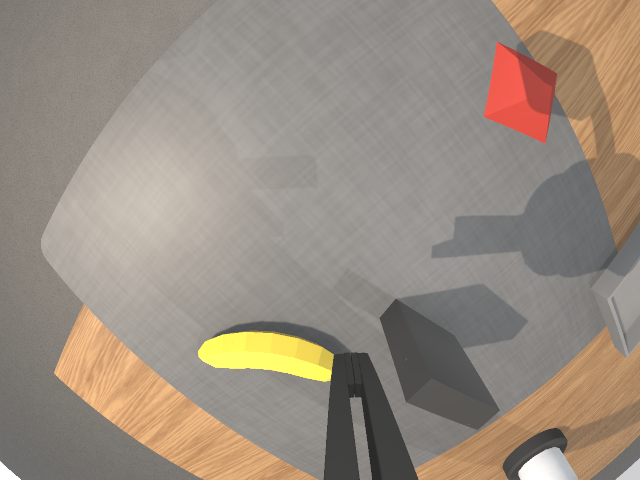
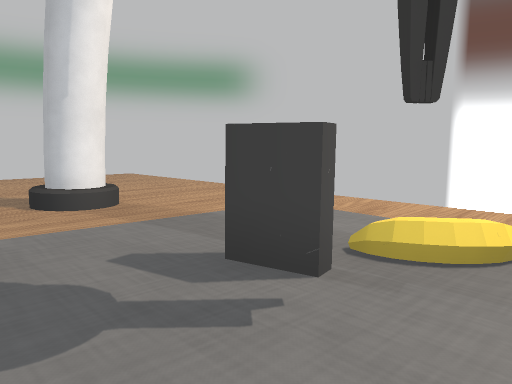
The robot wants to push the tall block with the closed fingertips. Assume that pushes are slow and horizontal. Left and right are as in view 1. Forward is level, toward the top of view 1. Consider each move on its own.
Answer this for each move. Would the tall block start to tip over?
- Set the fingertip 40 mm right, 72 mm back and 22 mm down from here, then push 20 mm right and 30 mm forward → Yes.
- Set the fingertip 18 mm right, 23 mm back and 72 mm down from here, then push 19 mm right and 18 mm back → No.
